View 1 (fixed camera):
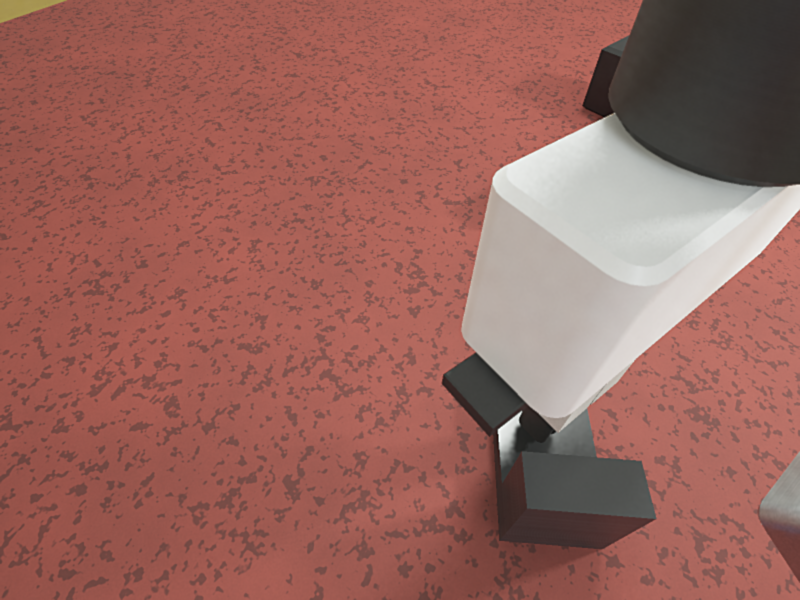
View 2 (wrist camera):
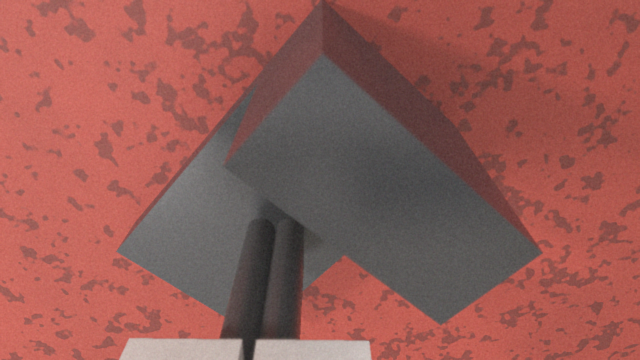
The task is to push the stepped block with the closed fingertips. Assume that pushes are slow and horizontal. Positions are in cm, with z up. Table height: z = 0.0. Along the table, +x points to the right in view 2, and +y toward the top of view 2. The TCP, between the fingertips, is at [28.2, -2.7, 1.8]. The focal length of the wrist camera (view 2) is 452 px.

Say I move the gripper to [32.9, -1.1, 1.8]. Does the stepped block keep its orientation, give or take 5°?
No

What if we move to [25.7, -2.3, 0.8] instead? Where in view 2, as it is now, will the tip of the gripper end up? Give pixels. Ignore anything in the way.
[179, 209]

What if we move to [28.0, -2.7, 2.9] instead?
[263, 273]

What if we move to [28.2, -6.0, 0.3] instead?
[286, 302]

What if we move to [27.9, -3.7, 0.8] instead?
[269, 252]
